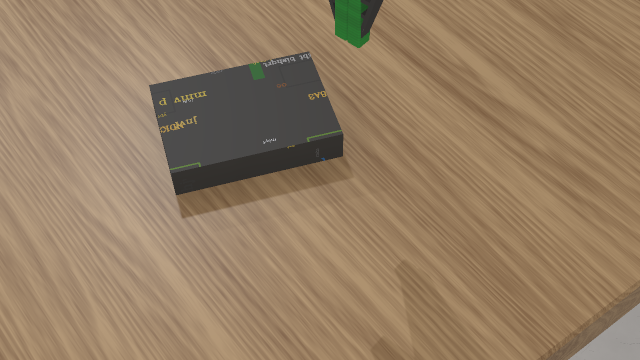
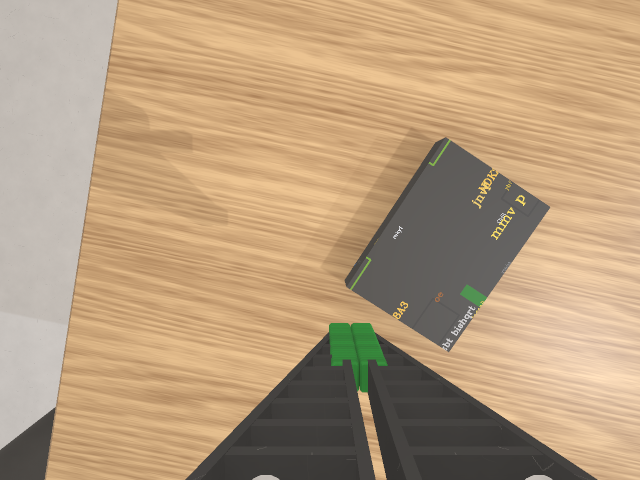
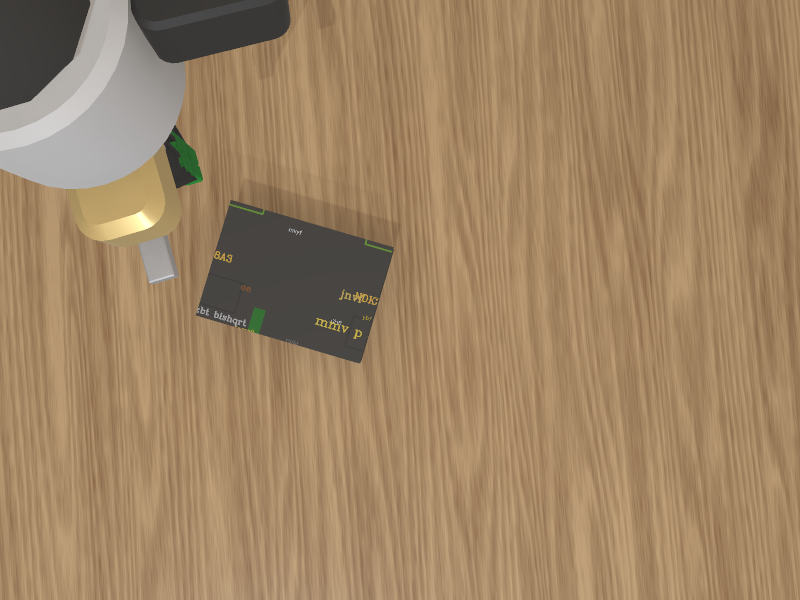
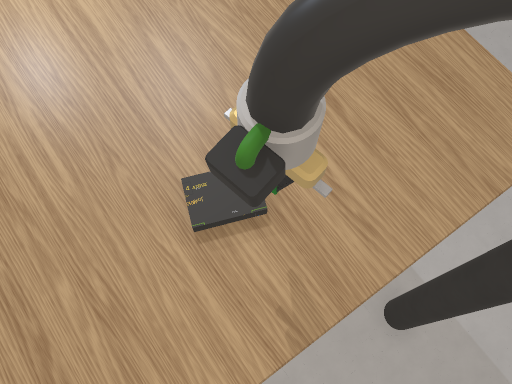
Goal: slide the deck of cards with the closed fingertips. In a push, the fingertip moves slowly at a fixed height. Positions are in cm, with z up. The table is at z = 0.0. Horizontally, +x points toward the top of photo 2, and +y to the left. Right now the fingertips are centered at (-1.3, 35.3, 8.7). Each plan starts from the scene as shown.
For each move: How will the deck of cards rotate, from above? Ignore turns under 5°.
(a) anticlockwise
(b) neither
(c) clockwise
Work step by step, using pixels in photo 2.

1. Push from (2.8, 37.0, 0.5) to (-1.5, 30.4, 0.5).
Center of mass: (442, 245)
Path: (307, 210) to (428, 288)
Looking along the push, its line passes 2.4 cm right of the center of mass.
Pushing on the right turns it counterclockwise.
Answer: a

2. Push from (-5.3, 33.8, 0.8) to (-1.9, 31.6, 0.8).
Center of mass: (442, 245)
Path: (365, 356) to (406, 297)
The line of the push goes through the center of mass.
That leaves almost no lever to turn it.
Answer: b

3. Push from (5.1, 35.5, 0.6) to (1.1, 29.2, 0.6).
Center of mass: (442, 245)
Path: (337, 167) to (451, 242)
Looking along the push, its line passes 0.5 cm left of the center of mass.
Pushing on the left turns it clockwise.
Answer: c

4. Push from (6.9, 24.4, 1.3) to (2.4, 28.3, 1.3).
Center of mass: (442, 245)
Path: (553, 130) to (473, 218)
Looking along the push, its line passes 0.1 cm left of the center of mass.
That leaves almost no lever to turn it.
Answer: b

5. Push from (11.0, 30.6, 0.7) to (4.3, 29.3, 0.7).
Center of mass: (442, 245)
Path: (431, 52) to (451, 183)
Looking along the push, its line passes 1.1 cm left of the center of mass.
The fingertip meets that side 43° from head-on, so it slides along it, and the force ends up near the center of mass.
Answer: b
